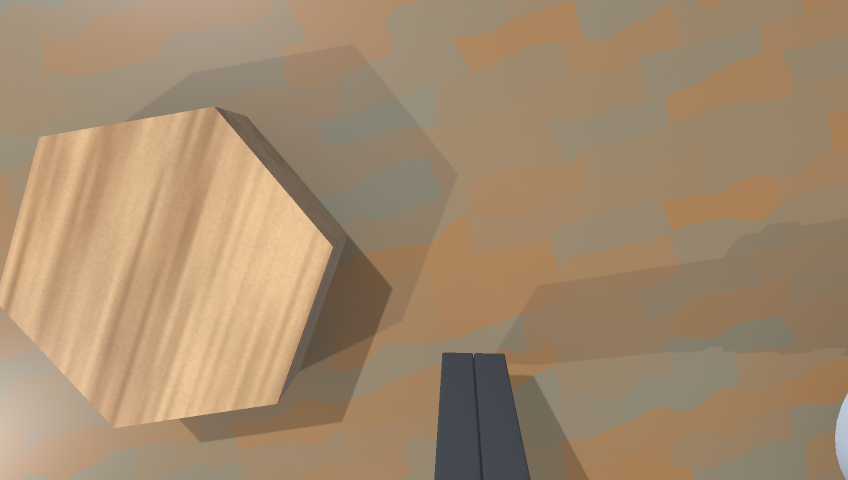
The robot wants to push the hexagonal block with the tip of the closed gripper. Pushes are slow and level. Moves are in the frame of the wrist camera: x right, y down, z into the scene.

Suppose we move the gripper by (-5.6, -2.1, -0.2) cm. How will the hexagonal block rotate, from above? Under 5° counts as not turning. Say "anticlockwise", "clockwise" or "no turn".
no turn

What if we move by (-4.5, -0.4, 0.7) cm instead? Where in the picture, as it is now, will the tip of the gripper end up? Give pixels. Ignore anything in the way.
(299, 353)

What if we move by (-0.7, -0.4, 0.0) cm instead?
(443, 361)

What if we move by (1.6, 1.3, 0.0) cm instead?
(535, 430)
